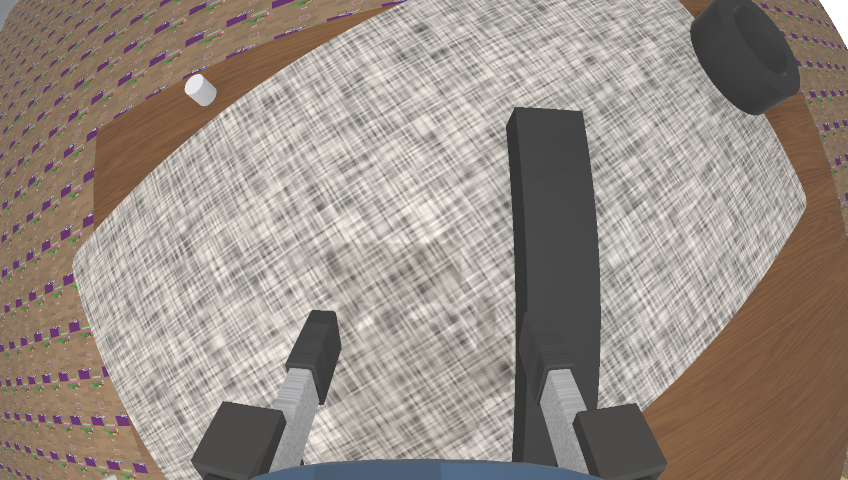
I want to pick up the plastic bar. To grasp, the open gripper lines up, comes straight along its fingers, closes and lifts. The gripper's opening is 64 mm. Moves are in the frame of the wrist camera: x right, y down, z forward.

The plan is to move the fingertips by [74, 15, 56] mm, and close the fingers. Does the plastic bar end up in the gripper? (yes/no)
yes

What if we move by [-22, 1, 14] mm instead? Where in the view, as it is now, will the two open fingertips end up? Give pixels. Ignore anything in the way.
[294, 321] and [454, 325]

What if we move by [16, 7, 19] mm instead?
[389, 336] and [544, 333]

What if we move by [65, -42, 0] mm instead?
[524, 212] and [670, 216]

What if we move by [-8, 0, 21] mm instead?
[332, 317] and [489, 319]
